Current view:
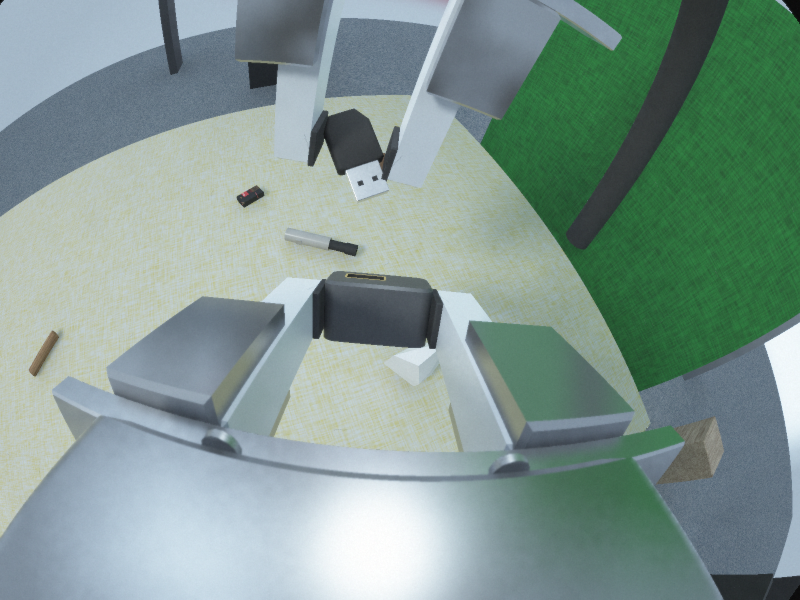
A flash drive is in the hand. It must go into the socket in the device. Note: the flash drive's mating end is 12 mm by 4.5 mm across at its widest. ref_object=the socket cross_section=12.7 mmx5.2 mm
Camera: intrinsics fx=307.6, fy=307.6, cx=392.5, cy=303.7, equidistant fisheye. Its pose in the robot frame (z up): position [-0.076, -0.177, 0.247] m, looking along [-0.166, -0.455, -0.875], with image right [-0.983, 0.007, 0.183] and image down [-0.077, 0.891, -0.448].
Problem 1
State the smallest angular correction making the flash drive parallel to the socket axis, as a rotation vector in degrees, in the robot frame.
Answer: [-9, -18, -17]
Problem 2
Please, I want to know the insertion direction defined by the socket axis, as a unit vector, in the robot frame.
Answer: [-0.03, 0.71, -0.71]
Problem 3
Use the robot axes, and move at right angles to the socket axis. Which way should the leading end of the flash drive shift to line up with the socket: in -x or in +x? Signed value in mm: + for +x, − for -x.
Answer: 0.4
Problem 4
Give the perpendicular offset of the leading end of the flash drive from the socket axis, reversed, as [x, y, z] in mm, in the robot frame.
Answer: [0.4, 4.2, 4.2]
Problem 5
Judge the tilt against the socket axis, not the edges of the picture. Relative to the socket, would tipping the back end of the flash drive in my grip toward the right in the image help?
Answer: Yes
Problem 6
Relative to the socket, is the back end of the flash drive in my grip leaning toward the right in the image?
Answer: No
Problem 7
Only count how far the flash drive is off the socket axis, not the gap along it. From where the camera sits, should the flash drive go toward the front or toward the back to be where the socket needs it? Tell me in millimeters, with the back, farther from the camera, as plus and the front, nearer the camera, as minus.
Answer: -6.0 mm
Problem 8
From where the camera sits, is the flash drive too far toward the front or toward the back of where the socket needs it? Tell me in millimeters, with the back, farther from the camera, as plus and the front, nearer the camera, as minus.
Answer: +6.0 mm
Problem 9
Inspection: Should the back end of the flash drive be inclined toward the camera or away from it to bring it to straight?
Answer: The back end should be inclined 8° toward the camera.
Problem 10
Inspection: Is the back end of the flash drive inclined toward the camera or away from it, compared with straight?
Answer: The back end is inclined 8° away from the camera.
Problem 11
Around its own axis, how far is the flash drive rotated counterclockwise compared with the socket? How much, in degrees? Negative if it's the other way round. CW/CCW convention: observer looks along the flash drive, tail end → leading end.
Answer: 9
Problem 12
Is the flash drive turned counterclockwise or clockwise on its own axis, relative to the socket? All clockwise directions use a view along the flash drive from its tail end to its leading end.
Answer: counterclockwise
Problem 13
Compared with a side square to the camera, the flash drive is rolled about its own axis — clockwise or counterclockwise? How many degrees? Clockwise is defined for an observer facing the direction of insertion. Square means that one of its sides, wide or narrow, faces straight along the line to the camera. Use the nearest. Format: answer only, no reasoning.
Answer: counterclockwise, 9°
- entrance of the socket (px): (365, 276)
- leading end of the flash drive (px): (372, 197)
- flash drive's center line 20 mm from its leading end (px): (353, 147)
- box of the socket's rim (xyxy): [346, 273, 384, 280]
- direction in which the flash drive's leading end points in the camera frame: [0.34, 0.92, 0.19]
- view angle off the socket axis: 77°
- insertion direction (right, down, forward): [-0.10, 0.95, 0.30]
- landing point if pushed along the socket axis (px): (366, 273)
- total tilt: 27°
